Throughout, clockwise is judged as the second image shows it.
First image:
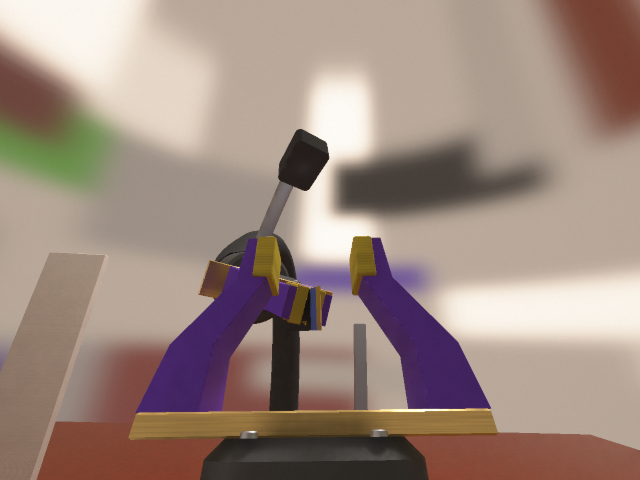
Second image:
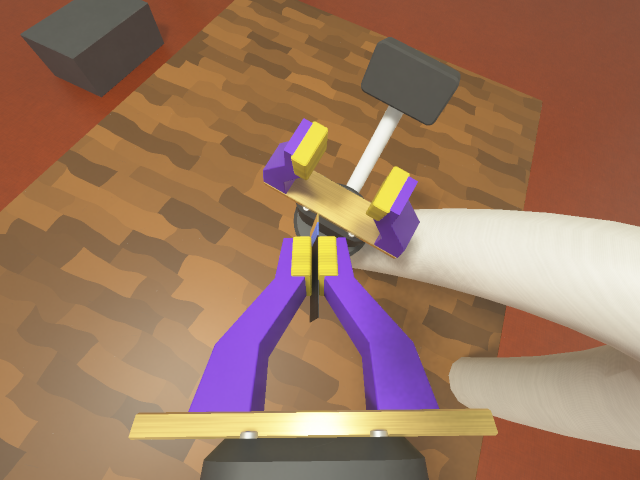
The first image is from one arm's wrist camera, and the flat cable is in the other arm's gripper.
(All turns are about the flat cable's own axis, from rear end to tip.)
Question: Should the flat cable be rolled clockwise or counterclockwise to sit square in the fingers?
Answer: counterclockwise
